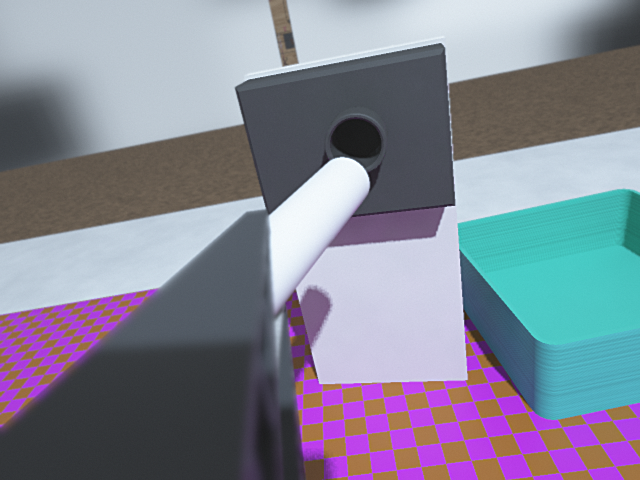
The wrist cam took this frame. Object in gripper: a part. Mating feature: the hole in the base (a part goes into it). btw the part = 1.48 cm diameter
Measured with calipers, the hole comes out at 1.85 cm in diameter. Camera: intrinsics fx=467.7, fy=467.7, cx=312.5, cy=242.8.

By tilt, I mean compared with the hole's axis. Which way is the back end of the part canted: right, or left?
It's canted left.
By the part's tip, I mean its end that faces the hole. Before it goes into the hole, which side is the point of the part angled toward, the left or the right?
It's angled toward the right.
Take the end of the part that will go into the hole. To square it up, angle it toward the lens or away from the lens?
Away from the lens
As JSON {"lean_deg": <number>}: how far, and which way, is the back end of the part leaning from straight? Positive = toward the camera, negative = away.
{"lean_deg": -5}
